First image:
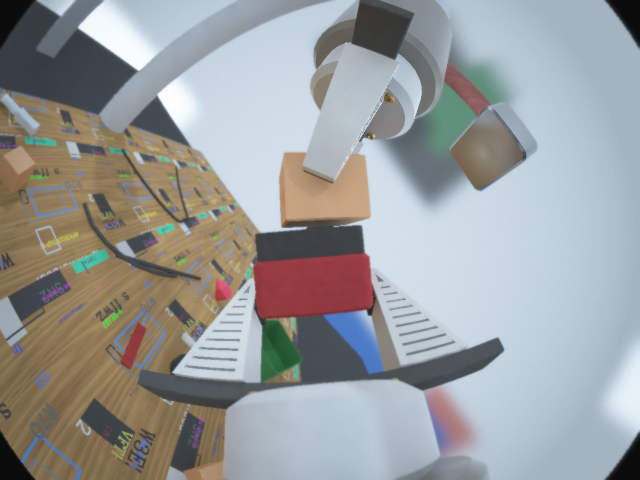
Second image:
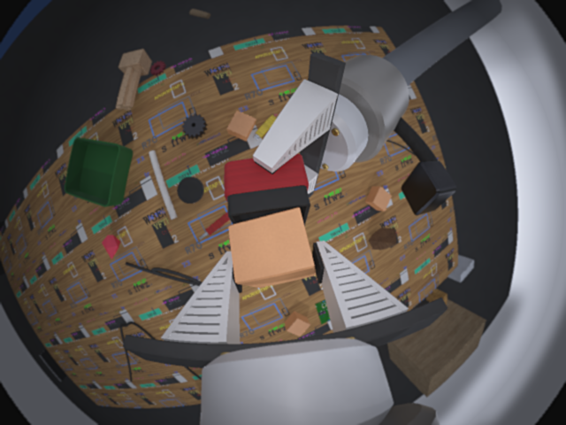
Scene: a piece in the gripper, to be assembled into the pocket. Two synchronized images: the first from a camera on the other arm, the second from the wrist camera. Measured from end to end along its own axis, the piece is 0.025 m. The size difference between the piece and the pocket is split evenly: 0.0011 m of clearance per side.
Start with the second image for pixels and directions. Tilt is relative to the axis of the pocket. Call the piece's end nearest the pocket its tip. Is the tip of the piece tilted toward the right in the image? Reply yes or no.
no
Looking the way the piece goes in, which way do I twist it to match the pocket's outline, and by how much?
Clockwise, 10°
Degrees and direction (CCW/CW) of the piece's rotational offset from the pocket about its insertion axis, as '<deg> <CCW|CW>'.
10 CCW
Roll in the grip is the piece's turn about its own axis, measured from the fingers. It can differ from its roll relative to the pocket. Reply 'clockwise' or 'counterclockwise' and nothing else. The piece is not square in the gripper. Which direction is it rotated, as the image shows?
counterclockwise
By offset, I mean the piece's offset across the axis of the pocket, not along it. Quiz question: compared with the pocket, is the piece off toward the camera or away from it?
Toward it
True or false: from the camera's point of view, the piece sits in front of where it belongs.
True
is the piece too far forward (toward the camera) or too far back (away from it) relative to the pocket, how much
too far forward, 5.2 mm
